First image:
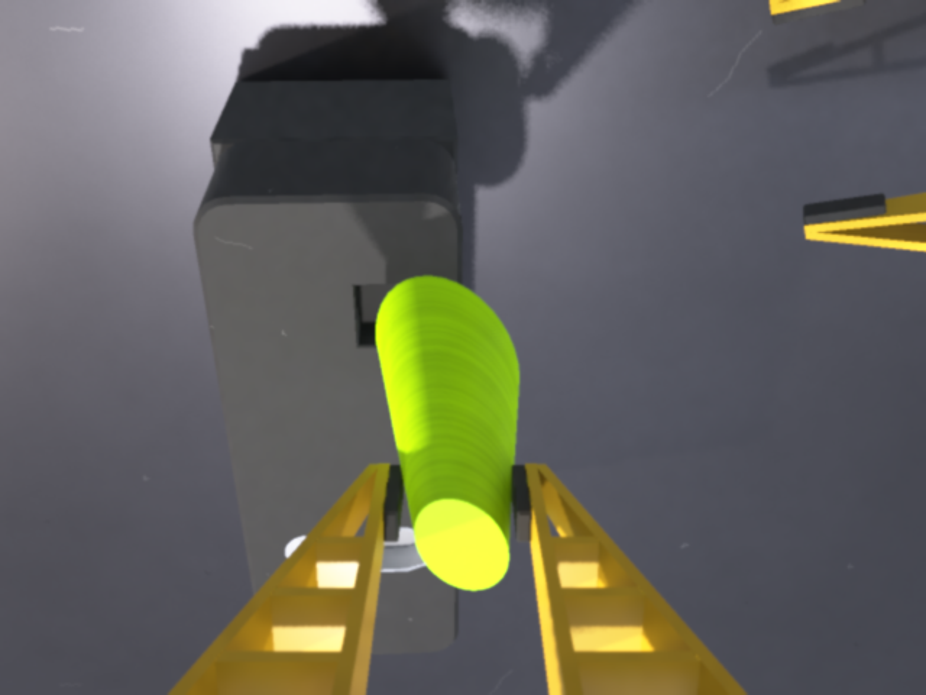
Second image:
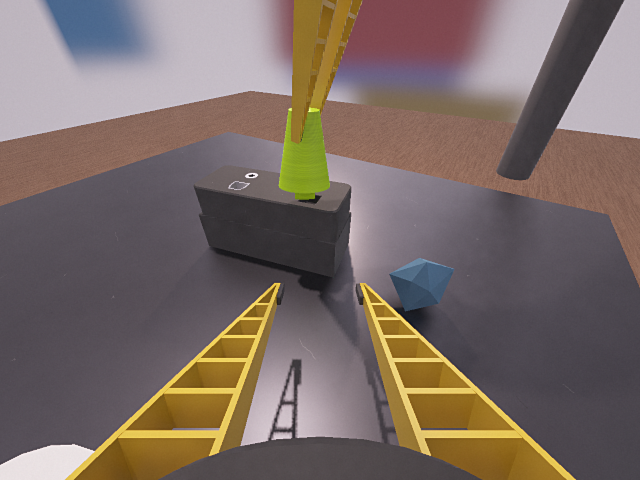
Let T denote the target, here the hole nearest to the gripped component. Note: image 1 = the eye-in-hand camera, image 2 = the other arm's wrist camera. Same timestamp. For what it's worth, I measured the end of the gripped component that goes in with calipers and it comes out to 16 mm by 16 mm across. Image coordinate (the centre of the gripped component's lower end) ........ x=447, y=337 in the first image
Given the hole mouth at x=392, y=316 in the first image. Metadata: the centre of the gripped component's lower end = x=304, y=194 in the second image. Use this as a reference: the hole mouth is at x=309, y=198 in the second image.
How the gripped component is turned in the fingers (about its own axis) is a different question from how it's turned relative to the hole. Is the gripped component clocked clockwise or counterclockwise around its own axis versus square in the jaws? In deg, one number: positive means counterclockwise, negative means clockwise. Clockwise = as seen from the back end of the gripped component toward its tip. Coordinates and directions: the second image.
24

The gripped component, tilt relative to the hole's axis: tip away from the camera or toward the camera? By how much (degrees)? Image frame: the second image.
0°

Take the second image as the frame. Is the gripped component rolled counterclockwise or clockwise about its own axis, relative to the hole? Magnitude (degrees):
24° counterclockwise

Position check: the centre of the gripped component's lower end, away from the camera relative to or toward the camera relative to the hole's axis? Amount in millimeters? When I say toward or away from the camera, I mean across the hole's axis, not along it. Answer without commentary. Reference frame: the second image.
11.3 mm toward

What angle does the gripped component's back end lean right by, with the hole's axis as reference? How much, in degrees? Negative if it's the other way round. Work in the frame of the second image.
2
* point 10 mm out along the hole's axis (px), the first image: x=392, y=340
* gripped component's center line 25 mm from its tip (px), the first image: x=452, y=404
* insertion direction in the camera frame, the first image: [-0.05, -0.55, 0.83]
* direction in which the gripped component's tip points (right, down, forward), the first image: [-0.04, -0.53, 0.85]
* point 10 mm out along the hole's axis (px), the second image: x=309, y=188
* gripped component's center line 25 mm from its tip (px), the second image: x=304, y=165
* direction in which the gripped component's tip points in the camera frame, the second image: [-0.03, 0.77, 0.64]
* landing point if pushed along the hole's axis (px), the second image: x=305, y=205
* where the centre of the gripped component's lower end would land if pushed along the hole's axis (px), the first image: x=445, y=314
